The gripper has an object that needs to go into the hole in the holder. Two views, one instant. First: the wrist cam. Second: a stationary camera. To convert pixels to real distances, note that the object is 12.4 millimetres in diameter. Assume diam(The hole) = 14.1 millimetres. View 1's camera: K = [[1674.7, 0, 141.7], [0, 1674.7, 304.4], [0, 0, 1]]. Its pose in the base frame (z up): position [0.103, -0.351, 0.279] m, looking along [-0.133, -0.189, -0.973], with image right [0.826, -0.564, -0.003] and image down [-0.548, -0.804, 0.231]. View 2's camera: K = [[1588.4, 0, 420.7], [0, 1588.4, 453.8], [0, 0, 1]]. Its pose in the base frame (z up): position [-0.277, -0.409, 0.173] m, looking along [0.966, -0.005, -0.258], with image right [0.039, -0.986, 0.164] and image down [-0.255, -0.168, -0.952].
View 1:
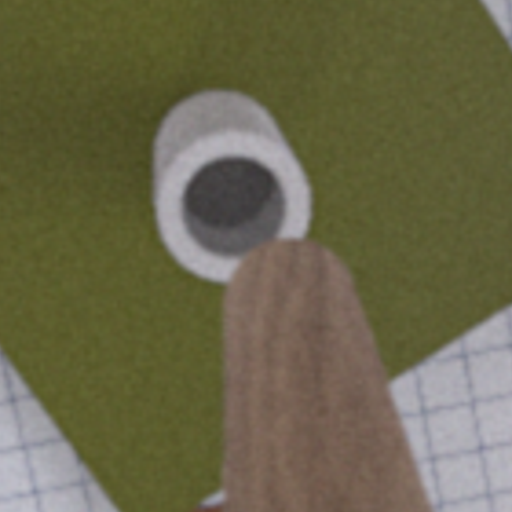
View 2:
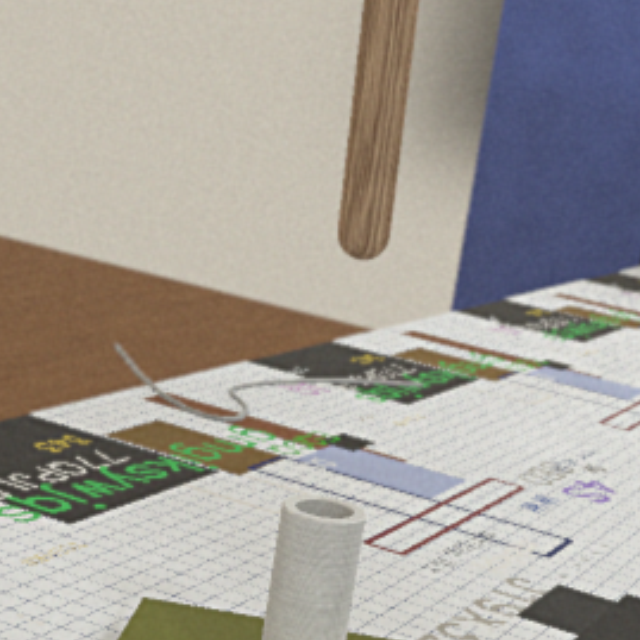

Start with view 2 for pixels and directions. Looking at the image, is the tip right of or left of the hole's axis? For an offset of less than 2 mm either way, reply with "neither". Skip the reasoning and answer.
neither

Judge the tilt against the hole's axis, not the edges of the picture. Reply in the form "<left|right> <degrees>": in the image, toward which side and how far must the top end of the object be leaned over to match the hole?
right 2

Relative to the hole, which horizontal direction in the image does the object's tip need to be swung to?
Left

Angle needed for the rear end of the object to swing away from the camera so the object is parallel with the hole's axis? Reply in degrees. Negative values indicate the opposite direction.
2

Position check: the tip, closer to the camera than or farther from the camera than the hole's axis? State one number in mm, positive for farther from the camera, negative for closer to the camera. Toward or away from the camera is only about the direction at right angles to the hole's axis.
3.4

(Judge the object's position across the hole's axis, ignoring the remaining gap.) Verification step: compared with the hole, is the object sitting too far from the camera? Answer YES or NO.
YES
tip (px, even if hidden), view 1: [287, 288]
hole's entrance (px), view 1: [233, 207]
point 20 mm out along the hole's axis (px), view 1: [241, 235]
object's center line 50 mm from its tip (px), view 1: [313, 441]
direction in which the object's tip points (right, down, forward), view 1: [0.05, -0.22, 0.97]
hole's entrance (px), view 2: [324, 508]
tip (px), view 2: [360, 259]
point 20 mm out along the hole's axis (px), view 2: [336, 428]
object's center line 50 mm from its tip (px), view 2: [386, 40]
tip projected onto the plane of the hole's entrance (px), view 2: [322, 503]
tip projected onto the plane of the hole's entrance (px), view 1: [250, 188]

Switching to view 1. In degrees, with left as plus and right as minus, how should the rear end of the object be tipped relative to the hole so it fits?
-3°
